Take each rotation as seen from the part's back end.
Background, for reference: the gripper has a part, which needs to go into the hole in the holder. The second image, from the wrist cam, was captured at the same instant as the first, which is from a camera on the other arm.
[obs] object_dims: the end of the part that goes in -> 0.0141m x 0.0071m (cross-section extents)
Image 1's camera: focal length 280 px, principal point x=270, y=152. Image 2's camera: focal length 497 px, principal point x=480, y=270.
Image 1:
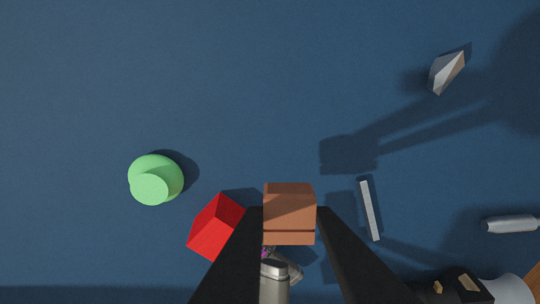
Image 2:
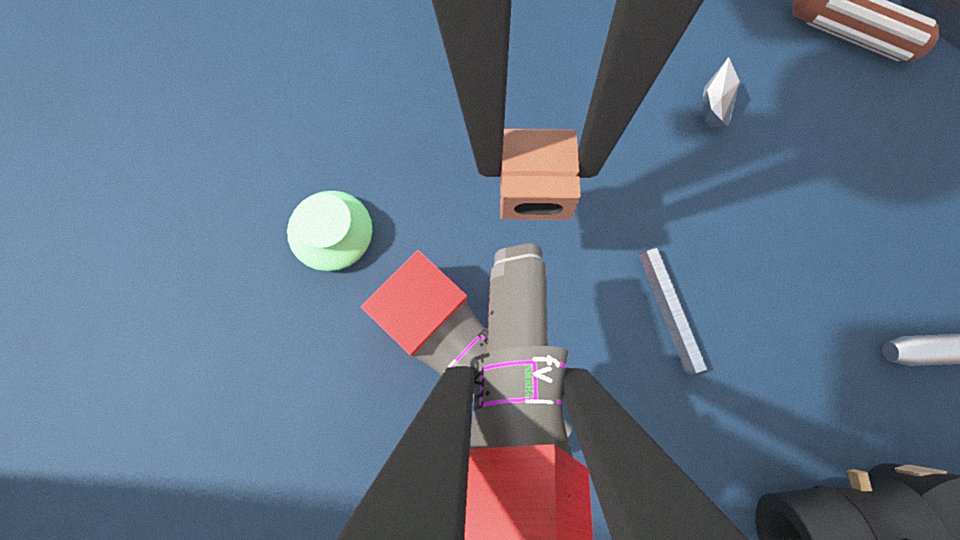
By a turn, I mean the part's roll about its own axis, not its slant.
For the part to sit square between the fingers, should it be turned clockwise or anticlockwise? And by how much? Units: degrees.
clockwise, 26°
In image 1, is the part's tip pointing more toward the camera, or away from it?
toward
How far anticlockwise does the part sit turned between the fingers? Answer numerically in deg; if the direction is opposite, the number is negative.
+26
